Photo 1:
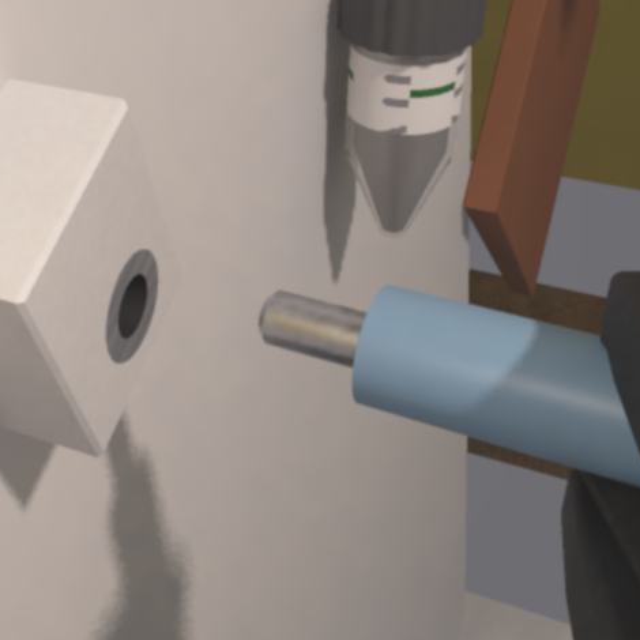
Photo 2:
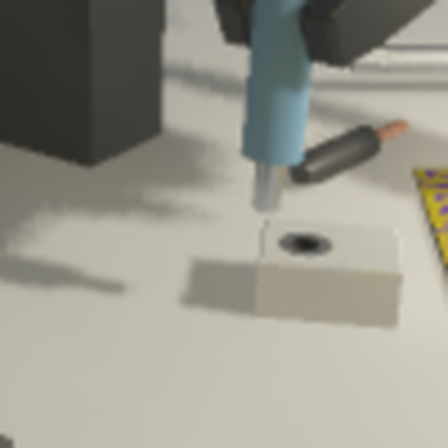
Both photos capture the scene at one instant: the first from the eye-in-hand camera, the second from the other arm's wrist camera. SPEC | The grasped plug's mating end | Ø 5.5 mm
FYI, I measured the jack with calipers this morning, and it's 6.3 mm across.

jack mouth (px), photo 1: [132, 306]
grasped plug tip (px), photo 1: [266, 315]
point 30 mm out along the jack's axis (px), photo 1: [455, 389]
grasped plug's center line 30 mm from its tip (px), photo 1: [585, 401]
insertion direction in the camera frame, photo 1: [-0.89, -0.20, 0.42]
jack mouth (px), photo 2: [305, 244]
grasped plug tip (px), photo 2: [265, 210]
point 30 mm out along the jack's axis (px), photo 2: [316, 100]
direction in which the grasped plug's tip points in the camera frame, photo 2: [-0.06, 0.92, 0.38]
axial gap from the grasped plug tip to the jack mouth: 10 mm
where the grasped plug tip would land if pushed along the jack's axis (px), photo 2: [262, 256]
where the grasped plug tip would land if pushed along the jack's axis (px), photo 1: [175, 292]
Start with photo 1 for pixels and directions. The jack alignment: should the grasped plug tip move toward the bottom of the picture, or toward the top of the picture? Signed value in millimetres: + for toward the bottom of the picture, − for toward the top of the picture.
2
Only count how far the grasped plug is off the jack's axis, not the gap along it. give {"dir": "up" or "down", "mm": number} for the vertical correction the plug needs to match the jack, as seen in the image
{"dir": "down", "mm": 2}
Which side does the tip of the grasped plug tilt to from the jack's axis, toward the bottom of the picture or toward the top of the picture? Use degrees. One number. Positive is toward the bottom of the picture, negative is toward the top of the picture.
-1
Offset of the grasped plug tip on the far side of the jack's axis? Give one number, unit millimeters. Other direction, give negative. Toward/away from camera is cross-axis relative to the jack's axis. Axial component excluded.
10
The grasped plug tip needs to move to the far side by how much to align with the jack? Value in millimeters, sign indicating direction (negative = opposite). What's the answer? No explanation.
-10
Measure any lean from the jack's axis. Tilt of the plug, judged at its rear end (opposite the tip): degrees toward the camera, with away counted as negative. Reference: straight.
3°
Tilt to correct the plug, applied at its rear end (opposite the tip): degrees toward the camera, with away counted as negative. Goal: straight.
-3°
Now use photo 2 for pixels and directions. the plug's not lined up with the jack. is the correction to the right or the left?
to the right
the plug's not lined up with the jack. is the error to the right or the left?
to the left
